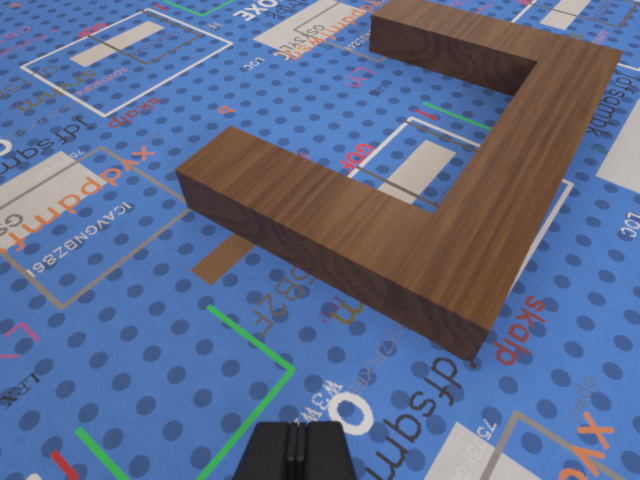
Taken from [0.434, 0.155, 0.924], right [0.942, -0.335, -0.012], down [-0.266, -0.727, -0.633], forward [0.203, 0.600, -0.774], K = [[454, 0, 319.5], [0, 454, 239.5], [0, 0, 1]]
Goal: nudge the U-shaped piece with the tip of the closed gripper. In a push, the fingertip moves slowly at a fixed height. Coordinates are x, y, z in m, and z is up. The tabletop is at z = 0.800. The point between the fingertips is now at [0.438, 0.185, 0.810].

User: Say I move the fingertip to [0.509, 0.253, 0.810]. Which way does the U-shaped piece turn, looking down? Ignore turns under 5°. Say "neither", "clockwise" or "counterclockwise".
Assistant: neither

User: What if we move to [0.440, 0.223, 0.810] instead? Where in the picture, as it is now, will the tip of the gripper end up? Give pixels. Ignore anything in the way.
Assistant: [263, 313]

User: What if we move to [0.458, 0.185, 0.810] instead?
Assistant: [375, 420]
